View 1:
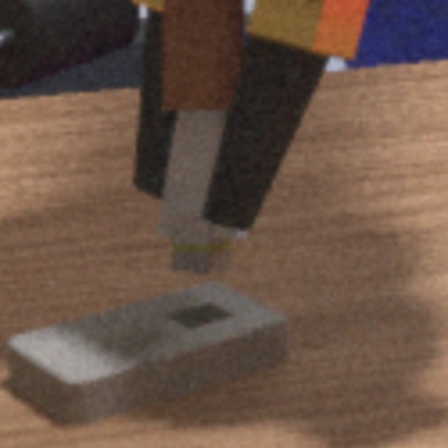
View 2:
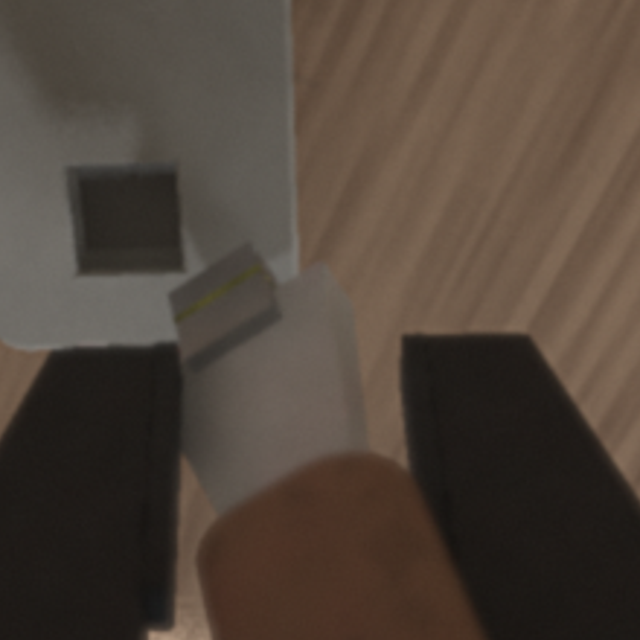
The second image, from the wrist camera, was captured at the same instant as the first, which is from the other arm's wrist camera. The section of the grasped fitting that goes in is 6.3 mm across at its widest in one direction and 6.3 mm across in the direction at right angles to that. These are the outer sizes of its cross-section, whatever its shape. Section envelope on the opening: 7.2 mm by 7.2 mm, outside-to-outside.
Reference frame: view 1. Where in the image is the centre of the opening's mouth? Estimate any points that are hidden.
(200, 314)
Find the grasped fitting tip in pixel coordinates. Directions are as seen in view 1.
(200, 271)
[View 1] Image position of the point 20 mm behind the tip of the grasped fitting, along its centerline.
(202, 134)
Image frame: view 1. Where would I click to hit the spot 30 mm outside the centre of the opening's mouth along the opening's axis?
(186, 111)
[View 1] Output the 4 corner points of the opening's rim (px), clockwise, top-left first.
(165, 314), (209, 302), (235, 315), (190, 328)
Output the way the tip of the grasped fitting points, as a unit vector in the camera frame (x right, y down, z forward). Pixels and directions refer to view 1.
[0.00, 1.00, -0.08]
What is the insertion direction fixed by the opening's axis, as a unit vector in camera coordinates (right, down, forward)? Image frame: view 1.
[0.04, 0.98, 0.18]
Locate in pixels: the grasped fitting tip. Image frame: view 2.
(233, 299)
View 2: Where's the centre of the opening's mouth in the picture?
(125, 219)
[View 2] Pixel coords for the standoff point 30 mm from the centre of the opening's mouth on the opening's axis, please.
(60, 416)
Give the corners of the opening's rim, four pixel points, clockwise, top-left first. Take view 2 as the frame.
(64, 166), (175, 163), (183, 269), (76, 273)
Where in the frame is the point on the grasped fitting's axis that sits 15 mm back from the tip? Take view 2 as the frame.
(277, 436)
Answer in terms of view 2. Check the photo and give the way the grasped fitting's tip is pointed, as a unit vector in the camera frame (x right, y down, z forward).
[-0.21, -0.63, 0.75]
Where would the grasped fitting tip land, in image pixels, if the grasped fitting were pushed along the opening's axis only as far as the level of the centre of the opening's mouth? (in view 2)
(234, 280)
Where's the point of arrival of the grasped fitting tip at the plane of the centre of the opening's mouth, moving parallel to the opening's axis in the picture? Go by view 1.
(202, 294)
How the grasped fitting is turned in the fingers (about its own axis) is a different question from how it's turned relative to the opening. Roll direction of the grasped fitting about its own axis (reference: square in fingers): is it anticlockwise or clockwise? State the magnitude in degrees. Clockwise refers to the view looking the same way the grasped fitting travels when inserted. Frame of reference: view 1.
29 degrees anticlockwise
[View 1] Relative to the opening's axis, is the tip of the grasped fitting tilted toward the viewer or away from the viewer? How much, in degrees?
15 degrees toward
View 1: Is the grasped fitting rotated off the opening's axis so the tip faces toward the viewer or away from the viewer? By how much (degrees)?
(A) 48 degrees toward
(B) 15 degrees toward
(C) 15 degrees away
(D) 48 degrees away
B
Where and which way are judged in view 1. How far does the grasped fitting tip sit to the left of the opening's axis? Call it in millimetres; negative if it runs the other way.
-0.5
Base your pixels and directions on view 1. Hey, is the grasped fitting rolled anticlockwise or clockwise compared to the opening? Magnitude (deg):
30 degrees anticlockwise
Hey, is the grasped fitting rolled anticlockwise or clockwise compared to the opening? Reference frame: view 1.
Anticlockwise
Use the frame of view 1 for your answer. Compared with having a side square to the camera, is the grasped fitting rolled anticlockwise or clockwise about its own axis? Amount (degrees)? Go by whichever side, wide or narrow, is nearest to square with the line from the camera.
Can't tell exactly from this view: somewhere between 43 degrees clockwise and 4 degrees clockwise. A closer look or another angle would help.
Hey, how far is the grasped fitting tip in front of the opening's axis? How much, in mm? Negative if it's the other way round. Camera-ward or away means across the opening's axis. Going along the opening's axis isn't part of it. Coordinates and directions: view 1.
-8.3
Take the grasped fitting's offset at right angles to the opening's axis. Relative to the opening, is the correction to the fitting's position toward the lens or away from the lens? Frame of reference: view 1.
Toward the lens
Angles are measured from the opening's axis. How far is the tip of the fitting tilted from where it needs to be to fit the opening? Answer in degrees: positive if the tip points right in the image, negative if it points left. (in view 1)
-5°
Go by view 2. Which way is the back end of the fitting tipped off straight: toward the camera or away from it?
The back end is tipped away from the camera.
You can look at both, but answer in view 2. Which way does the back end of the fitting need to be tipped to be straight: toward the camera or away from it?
The back end needs to be tipped toward the camera.
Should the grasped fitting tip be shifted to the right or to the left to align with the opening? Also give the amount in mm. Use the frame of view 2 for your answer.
7.9 mm left
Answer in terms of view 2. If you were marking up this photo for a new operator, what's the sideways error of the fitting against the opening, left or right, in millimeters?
Right, 7.9 mm
